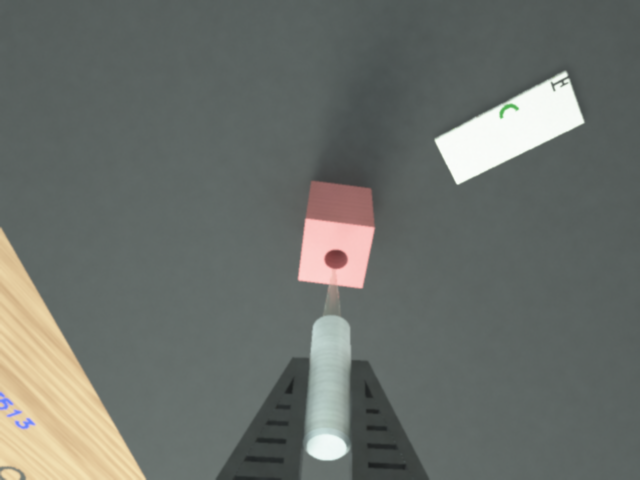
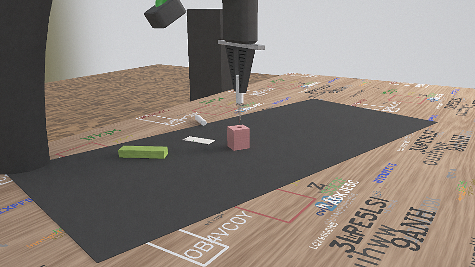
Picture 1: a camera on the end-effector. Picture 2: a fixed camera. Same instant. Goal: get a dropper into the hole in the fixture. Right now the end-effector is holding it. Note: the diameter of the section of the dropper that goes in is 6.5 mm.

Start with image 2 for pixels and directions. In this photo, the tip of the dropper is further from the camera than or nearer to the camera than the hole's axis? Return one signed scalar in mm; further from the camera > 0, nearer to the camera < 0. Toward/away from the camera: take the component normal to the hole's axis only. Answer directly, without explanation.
0
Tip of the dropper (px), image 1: [334, 270]
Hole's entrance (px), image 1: [336, 259]
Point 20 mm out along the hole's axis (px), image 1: [334, 292]
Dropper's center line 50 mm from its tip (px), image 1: [329, 375]
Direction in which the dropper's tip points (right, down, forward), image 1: [0.04, -0.52, 0.85]
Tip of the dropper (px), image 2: [239, 123]
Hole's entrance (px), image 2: [239, 127]
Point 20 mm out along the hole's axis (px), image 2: [239, 114]
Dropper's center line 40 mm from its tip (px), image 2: [239, 97]
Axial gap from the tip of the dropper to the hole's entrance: 7 mm
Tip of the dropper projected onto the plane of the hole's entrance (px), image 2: [239, 127]
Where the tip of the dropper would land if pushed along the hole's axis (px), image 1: [334, 260]
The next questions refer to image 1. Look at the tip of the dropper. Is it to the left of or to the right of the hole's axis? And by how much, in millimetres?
Left, 1 mm
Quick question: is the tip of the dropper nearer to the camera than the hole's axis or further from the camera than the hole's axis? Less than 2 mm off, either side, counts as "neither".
neither
